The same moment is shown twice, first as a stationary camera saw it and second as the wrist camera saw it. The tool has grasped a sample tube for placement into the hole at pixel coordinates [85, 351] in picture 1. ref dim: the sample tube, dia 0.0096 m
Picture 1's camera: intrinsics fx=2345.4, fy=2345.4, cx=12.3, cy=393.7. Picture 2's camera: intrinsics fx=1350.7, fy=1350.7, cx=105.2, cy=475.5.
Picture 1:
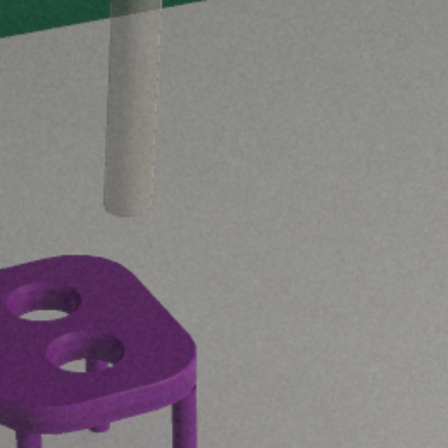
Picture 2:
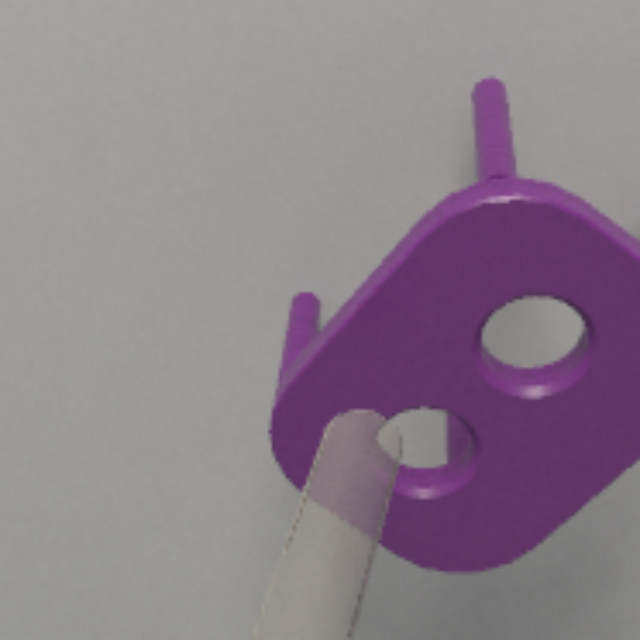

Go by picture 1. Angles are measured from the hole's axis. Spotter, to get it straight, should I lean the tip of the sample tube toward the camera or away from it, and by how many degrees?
Away from the camera, 6°
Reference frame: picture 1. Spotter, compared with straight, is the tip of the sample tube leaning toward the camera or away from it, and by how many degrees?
Toward the camera, 6°
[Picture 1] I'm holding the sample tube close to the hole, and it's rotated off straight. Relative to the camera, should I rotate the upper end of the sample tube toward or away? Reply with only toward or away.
toward
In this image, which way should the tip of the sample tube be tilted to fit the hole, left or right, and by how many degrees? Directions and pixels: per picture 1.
Right, 4 degrees
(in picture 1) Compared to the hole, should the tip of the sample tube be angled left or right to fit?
Right.
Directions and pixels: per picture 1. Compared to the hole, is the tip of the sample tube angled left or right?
Left.
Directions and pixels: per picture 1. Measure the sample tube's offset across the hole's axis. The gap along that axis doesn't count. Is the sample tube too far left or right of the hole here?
right
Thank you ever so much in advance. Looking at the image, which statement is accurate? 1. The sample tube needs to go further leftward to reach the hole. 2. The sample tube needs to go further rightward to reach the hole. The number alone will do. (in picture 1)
1
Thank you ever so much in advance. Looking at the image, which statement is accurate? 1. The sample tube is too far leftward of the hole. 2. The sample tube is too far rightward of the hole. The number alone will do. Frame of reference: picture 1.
2
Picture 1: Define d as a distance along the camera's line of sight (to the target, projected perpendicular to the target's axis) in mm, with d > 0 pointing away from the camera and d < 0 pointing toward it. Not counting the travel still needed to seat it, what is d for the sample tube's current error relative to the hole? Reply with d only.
18.8
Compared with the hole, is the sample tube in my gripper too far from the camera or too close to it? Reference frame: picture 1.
It's too far from the camera.
